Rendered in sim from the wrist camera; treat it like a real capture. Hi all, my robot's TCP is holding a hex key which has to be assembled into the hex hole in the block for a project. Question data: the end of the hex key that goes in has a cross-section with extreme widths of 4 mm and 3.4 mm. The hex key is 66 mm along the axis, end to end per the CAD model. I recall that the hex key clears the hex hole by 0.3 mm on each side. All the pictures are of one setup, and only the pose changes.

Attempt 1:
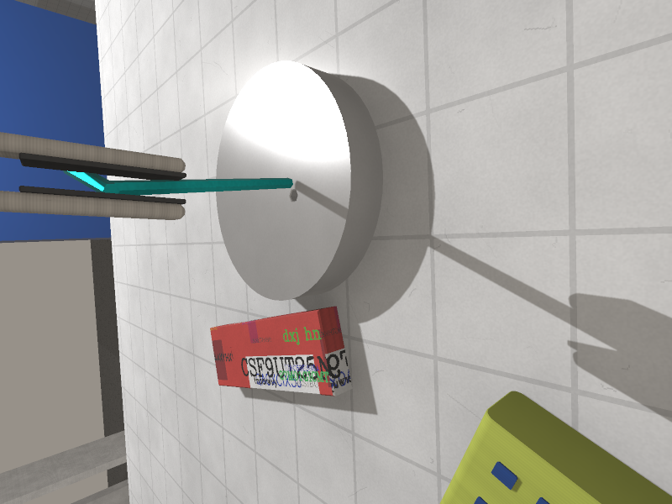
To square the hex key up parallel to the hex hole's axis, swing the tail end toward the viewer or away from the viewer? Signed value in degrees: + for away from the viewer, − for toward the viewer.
+11
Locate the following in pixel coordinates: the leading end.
[289, 182]
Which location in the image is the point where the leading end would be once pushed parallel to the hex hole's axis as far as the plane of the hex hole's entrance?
[293, 183]
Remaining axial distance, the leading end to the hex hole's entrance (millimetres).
1.6 mm

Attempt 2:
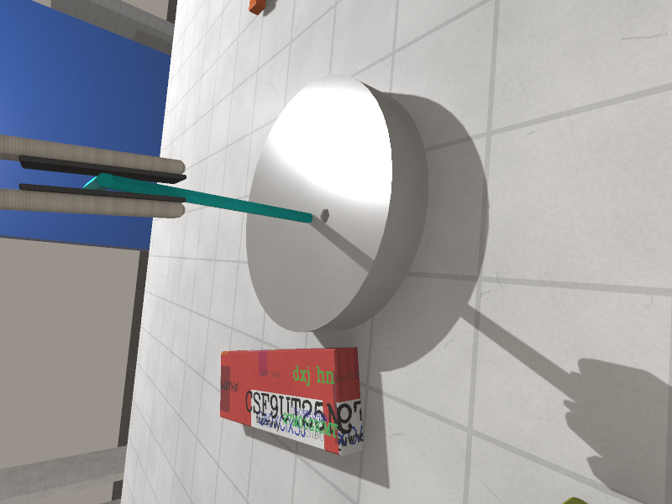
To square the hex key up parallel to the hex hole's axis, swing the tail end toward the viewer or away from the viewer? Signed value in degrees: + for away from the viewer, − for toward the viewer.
+3
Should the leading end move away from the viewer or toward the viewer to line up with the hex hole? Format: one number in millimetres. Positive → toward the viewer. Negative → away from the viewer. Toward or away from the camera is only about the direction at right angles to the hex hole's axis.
+8.4
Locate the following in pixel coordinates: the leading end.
[310, 218]
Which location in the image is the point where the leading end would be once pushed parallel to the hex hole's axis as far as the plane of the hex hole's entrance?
[310, 218]
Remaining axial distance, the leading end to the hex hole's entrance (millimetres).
0.2 mm

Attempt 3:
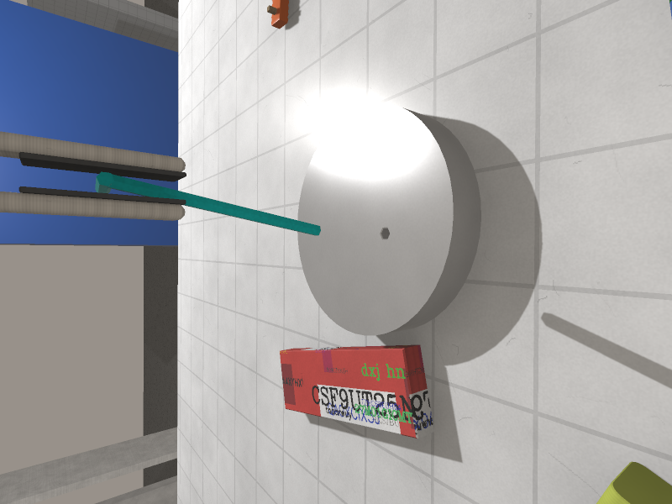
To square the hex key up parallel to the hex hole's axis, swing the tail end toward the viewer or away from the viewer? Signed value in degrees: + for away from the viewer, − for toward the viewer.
-5
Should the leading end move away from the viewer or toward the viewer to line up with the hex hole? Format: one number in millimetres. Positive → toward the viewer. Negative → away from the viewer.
+3.8
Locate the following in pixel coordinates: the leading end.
[318, 231]
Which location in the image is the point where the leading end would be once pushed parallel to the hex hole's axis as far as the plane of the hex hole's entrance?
[378, 233]
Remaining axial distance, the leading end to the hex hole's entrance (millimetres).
28.7 mm

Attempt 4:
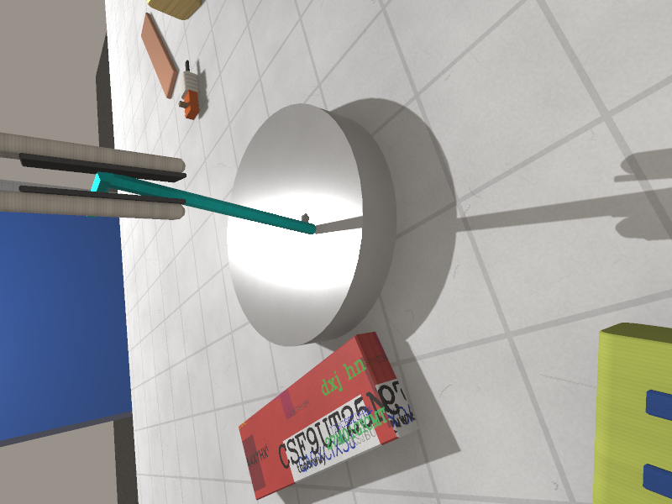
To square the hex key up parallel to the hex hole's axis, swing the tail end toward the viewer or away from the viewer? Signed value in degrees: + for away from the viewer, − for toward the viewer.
-5
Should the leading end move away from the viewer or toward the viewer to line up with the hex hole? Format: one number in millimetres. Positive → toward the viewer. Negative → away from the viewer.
-6.2
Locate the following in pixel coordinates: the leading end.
[313, 229]
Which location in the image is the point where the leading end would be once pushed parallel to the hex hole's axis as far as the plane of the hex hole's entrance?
[314, 229]
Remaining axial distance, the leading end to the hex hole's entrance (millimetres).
0.4 mm

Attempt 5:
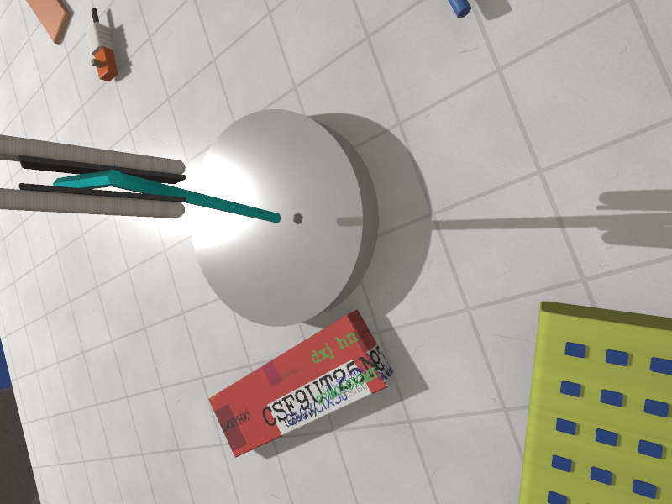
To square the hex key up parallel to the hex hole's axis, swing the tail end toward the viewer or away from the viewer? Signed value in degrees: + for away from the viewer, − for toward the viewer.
-1
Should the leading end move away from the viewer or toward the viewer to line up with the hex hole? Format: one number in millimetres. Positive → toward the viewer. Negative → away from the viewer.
-0.3
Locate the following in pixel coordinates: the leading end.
[277, 218]
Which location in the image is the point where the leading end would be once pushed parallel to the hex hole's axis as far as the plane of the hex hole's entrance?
[298, 218]
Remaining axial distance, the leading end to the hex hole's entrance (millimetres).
14.4 mm

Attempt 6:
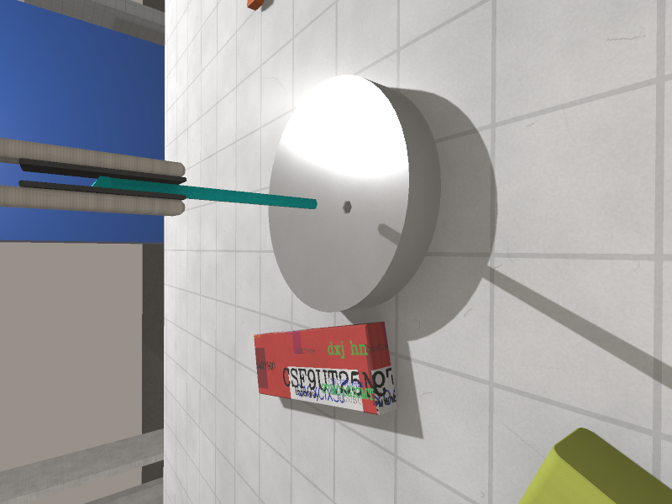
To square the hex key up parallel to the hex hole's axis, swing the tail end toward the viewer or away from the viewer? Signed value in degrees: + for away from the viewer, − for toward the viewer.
0
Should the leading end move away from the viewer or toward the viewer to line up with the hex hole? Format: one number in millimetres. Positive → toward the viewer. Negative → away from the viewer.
0.0
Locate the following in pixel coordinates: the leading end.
[314, 204]
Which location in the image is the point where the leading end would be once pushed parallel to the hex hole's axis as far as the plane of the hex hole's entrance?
[347, 207]
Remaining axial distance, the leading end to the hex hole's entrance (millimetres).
14.9 mm

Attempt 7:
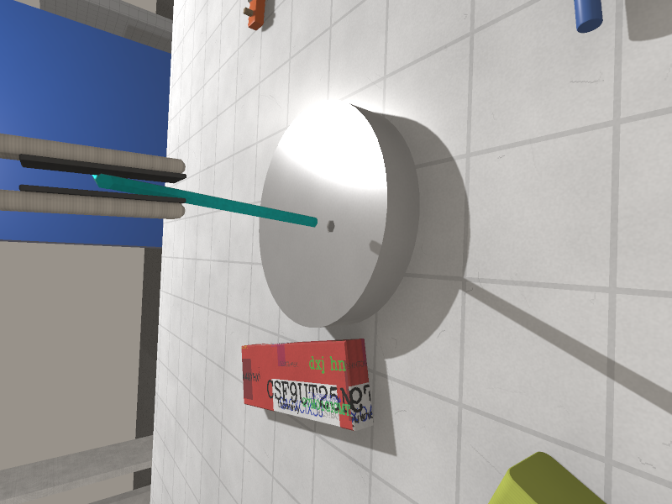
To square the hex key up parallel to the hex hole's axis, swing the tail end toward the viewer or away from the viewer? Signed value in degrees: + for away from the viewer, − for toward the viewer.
-1
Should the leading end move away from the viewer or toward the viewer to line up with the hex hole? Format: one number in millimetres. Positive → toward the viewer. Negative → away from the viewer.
-8.3
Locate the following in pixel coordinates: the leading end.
[315, 222]
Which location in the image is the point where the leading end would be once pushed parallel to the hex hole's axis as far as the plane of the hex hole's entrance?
[343, 225]
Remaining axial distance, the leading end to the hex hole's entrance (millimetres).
13.0 mm

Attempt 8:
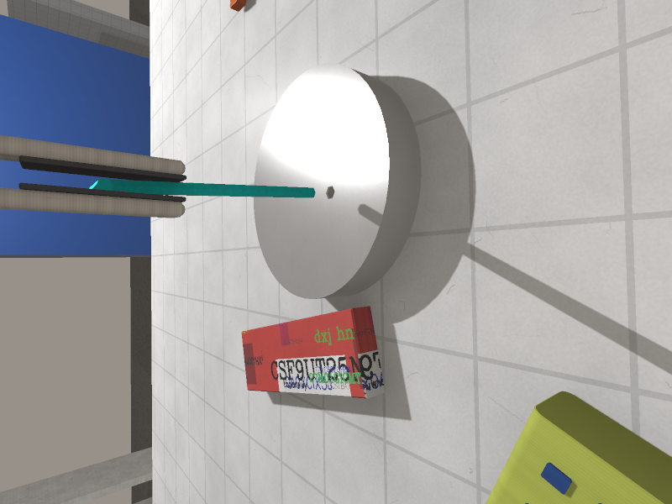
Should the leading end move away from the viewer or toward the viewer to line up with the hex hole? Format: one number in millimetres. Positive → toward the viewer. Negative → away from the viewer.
-4.1
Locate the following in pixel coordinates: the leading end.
[312, 192]
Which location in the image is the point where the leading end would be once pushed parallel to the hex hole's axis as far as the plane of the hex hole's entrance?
[336, 195]
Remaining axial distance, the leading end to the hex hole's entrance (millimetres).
10.9 mm
